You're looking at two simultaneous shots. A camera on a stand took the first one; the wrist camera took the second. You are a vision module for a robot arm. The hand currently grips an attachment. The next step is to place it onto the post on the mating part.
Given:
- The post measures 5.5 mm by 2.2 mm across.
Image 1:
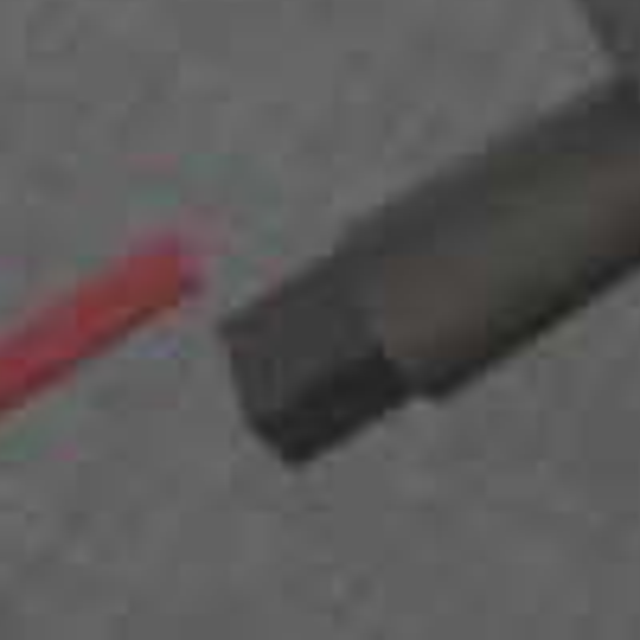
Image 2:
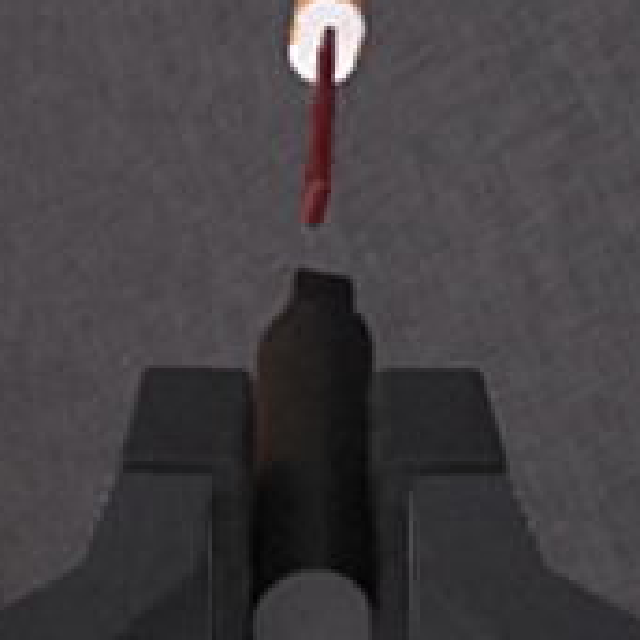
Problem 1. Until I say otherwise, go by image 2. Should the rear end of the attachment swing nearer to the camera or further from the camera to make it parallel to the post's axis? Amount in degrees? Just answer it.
0°
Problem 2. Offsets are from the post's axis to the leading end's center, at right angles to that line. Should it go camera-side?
Yes.
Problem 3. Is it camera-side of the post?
No.
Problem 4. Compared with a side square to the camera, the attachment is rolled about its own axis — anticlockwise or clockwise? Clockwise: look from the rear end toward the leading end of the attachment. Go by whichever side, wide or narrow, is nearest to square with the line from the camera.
Clockwise
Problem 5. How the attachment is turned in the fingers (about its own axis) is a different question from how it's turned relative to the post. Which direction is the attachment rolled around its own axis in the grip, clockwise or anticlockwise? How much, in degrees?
Clockwise, 12°
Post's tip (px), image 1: [193, 253]
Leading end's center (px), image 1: [255, 397]
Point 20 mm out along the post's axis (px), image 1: [440, 94]
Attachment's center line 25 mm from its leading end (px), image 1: [573, 201]
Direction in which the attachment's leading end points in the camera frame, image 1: [-0.80, 0.55, 0.25]
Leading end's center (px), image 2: [315, 309]
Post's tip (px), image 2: [316, 206]
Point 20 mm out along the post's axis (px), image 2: [310, 292]
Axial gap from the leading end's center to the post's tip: 0.2 mm
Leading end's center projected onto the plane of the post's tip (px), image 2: [315, 308]
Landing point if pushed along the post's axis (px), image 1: [252, 399]
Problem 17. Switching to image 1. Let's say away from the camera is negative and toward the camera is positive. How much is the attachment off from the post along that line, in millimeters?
+7.1 mm
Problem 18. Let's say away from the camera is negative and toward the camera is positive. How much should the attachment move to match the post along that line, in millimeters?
-7.1 mm
